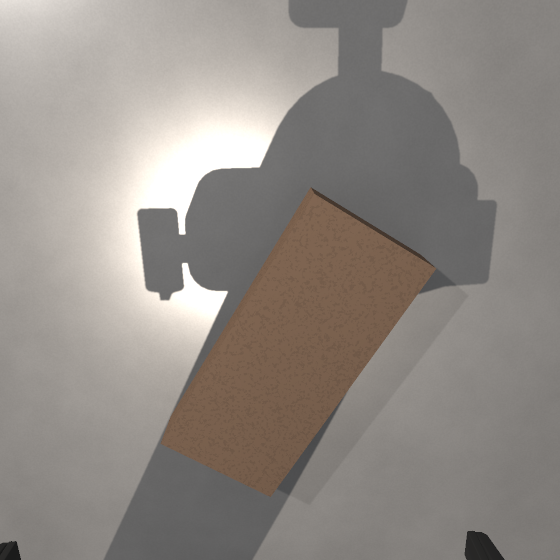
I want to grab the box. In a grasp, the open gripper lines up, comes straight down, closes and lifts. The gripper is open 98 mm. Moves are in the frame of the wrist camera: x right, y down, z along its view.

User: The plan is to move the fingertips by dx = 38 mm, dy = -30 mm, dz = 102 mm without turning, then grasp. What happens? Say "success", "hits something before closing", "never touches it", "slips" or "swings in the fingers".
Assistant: hits something before closing

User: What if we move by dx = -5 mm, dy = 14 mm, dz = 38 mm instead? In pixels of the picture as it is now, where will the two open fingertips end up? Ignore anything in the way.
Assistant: [71, 527] and [398, 520]

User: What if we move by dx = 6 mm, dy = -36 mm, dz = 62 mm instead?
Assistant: [132, 348] and [413, 341]

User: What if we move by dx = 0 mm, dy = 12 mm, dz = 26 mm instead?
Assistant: [71, 541] and [428, 533]

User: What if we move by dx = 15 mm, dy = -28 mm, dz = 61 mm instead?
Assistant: [159, 371] and [441, 365]
